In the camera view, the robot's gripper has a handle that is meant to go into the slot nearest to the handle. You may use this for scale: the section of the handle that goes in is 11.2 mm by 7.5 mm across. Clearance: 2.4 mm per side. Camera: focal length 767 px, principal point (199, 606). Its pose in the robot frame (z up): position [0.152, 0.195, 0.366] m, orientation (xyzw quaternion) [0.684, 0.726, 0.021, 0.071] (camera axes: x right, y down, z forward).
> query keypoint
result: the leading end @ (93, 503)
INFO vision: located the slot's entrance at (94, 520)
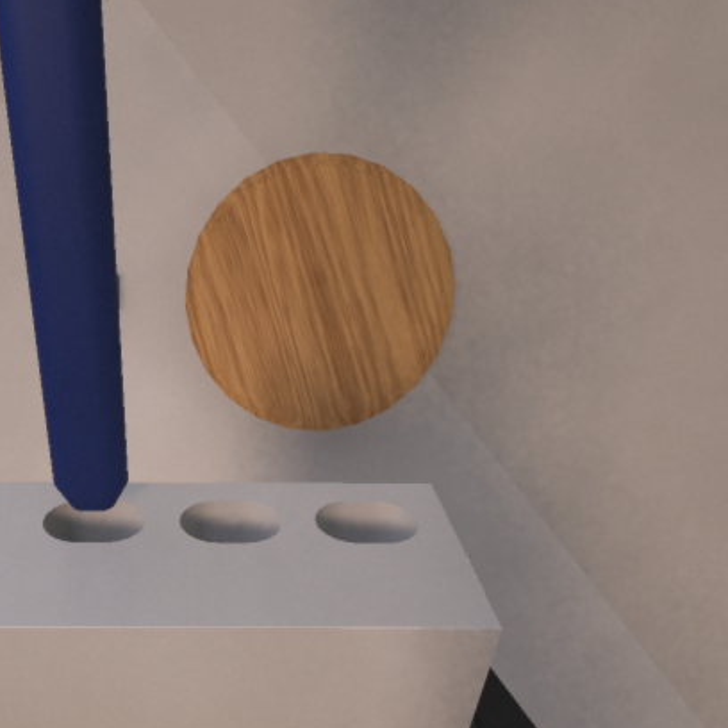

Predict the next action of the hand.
It's lined up and straight, so guide it straight in.
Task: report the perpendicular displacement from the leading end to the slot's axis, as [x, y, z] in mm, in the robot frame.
[0.0, 0.0, 0.0]
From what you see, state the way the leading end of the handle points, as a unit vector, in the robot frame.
[0.86, 0.00, -0.52]
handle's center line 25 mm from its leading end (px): (78, 339)
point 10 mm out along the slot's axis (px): (89, 462)
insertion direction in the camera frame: [-0.01, 0.78, 0.62]
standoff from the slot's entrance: 3.0 mm
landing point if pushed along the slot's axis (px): (94, 520)
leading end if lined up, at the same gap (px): (93, 503)
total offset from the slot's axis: 0.0 mm
